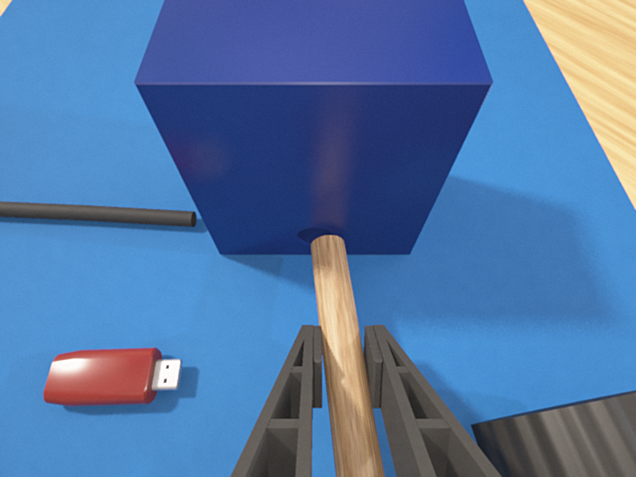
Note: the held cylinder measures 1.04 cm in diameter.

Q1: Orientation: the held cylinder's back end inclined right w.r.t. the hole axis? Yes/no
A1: yes

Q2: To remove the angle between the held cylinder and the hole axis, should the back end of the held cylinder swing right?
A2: no

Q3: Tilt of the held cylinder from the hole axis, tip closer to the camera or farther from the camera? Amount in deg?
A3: farther, 6°

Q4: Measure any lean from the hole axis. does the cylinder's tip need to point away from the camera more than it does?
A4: no

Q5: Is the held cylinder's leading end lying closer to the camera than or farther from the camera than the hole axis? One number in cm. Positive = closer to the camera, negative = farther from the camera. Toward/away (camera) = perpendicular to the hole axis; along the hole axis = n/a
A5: -0.02
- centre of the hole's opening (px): (314, 237)
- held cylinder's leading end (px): (327, 245)
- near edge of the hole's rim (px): (314, 227)
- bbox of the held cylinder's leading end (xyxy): [310, 235, 344, 254]
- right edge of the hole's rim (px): (332, 236)
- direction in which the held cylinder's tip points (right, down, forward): [-0.10, -0.81, 0.58]
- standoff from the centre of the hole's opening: 0.27 cm
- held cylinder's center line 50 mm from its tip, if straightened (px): (330, 427)
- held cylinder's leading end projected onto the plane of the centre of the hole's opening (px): (327, 237)
